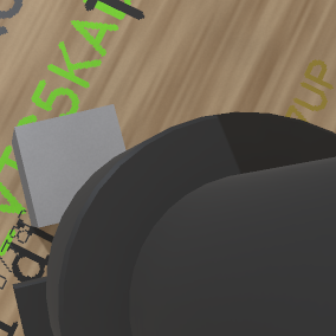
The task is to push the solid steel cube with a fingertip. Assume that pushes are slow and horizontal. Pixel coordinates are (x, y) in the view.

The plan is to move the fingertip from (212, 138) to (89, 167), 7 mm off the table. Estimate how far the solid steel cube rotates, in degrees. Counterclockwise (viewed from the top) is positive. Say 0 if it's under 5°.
0

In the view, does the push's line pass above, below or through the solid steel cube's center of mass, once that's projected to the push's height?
Through it

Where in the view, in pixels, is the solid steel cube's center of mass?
(69, 170)
